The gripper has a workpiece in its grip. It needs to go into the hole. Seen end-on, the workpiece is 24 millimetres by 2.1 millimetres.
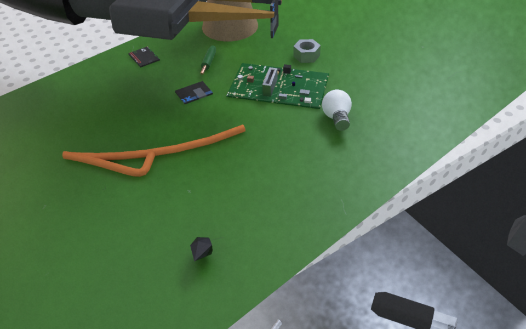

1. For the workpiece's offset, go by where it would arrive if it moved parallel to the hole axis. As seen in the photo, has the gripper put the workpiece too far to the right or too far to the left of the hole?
It has put it too far to the right.

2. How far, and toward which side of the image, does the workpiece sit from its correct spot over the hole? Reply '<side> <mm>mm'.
right 5mm

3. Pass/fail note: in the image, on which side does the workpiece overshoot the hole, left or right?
Right

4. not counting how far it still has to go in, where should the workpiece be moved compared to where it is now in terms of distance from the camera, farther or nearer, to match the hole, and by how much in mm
farther, 5 mm

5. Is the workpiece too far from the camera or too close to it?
Too close to the camera, by 5 mm.
